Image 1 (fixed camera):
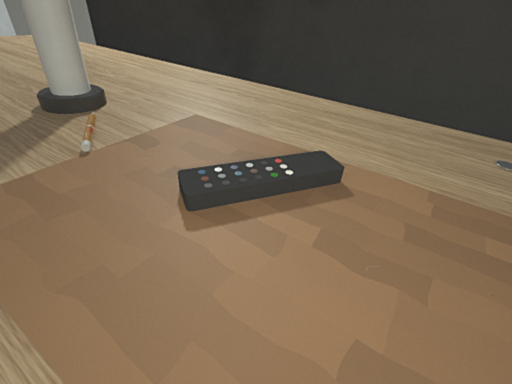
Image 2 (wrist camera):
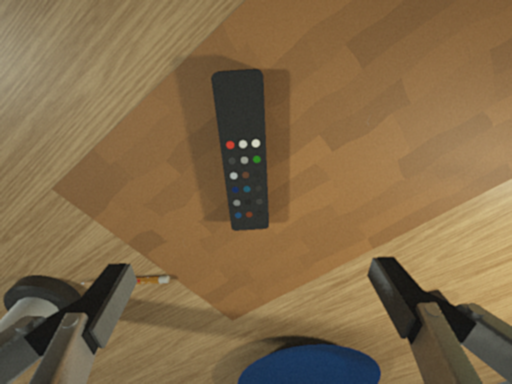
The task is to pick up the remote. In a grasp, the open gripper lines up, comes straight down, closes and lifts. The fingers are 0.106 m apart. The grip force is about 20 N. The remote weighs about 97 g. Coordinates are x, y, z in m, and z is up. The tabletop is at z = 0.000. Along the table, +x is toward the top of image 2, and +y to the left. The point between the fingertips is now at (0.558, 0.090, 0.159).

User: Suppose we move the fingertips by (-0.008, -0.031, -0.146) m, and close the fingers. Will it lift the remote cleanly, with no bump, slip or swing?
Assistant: No

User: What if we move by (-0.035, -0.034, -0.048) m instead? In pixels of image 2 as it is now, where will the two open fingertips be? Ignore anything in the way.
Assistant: (225, 253) and (376, 249)

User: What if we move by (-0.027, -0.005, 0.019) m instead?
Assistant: (144, 350) and (386, 342)

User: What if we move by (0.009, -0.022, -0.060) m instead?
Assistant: (204, 189) and (366, 186)

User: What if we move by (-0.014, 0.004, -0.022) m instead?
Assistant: (149, 259) and (339, 254)

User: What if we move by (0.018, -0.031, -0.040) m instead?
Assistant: (211, 192) and (399, 188)

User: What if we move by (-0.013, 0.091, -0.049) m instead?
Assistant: (28, 229) and (194, 225)

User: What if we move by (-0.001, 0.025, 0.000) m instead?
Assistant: (77, 274) and (313, 268)

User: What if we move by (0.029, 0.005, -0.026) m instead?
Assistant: (131, 187) and (349, 183)
